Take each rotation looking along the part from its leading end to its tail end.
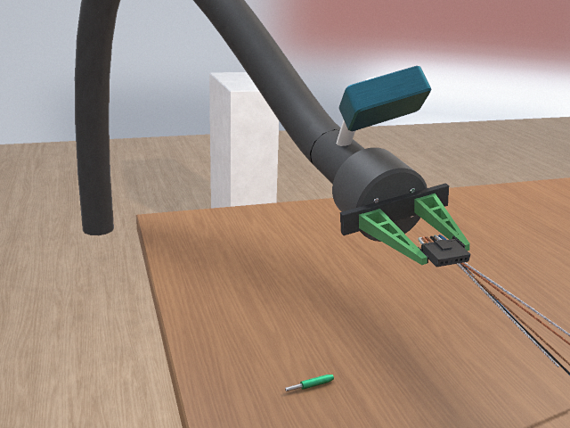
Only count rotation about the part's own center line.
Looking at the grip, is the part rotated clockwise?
Yes
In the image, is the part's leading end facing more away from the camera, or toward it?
Toward
